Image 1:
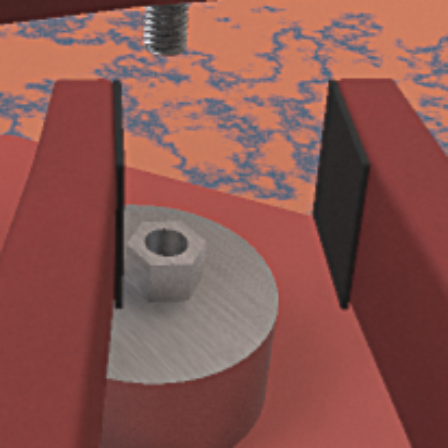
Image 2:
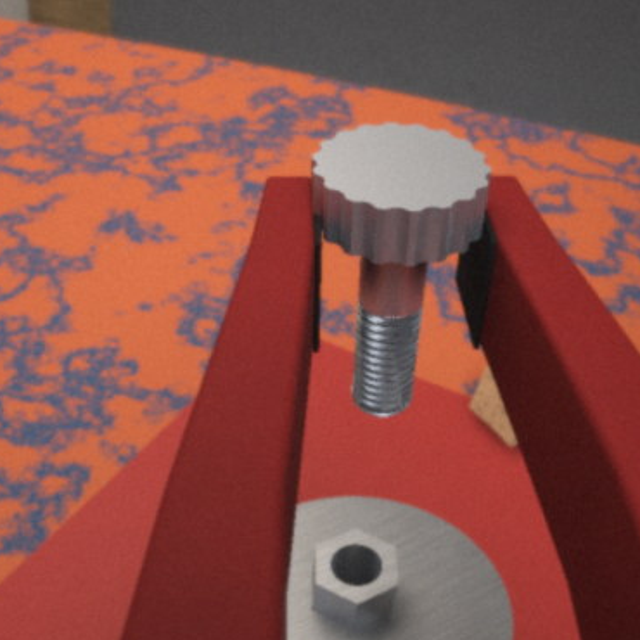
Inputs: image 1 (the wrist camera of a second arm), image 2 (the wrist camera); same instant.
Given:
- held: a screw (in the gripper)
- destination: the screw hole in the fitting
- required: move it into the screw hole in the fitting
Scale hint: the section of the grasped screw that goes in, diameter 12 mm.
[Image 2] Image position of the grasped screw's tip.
(381, 396)
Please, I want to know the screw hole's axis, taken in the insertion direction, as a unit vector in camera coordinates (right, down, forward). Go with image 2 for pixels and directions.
[-0.03, 0.88, 0.47]
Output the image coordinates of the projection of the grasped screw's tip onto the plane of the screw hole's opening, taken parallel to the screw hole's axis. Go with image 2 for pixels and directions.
(351, 577)
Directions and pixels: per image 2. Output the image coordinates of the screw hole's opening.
(356, 564)
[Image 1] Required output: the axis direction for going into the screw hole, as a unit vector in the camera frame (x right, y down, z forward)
[-0.02, 0.88, 0.48]
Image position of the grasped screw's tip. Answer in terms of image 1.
(165, 48)
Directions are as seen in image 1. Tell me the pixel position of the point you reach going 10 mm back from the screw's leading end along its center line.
(166, 14)
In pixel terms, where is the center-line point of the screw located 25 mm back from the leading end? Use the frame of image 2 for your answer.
(390, 297)
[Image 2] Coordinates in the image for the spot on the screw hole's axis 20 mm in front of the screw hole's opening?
(364, 519)
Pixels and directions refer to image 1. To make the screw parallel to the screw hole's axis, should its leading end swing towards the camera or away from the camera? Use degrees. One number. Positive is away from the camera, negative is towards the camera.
2
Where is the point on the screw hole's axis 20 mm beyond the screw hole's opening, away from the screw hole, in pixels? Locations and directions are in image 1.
(170, 187)
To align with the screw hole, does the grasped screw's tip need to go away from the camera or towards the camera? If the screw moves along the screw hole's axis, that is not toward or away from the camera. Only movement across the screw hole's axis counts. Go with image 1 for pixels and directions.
Towards
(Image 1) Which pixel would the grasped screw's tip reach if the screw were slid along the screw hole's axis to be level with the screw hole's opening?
(152, 239)
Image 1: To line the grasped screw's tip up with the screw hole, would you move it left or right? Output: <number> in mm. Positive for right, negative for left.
4.1
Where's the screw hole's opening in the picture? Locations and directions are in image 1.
(166, 242)
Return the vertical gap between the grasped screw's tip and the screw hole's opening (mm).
65.1
